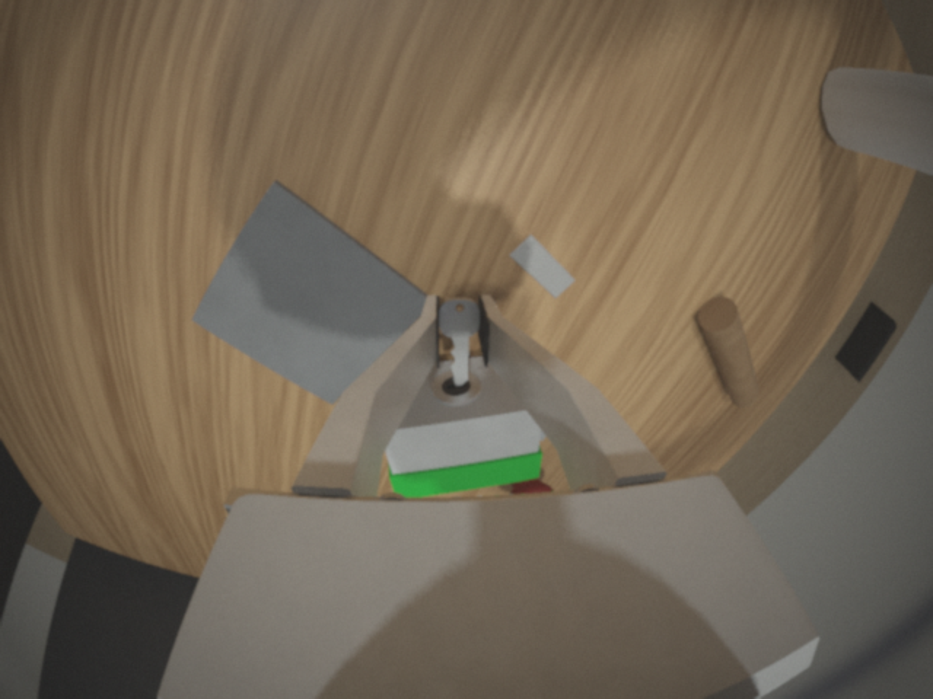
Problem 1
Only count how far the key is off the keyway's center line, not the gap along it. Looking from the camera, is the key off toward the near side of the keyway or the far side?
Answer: Near side
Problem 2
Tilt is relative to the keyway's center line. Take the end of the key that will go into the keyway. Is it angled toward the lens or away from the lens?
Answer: Toward the lens
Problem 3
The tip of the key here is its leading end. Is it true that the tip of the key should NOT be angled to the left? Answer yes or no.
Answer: yes
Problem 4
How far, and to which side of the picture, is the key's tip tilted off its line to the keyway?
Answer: 5° to the left
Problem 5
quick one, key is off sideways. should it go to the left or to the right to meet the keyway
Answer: to the left
